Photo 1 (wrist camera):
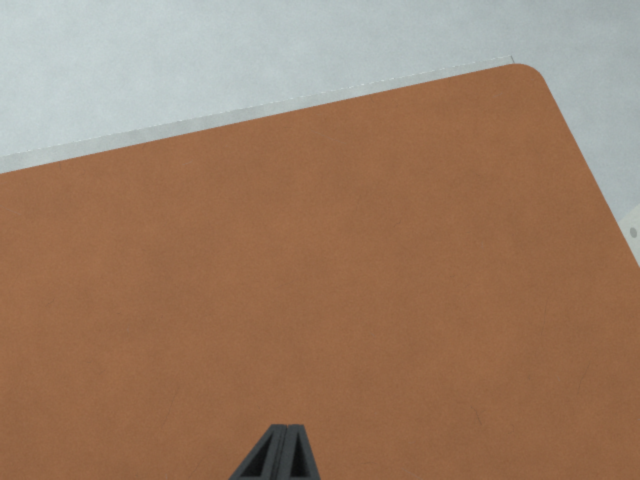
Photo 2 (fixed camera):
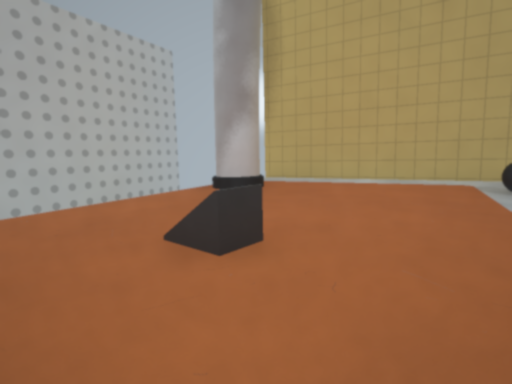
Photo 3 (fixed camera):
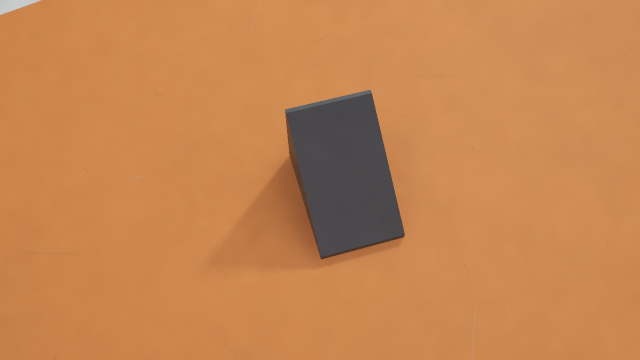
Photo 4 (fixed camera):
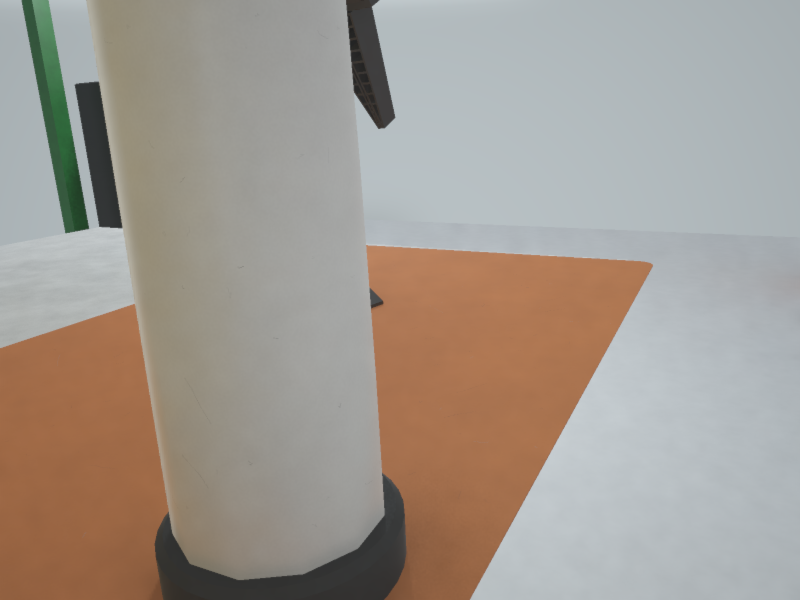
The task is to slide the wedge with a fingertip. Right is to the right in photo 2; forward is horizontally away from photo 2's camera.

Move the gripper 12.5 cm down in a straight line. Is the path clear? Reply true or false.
true
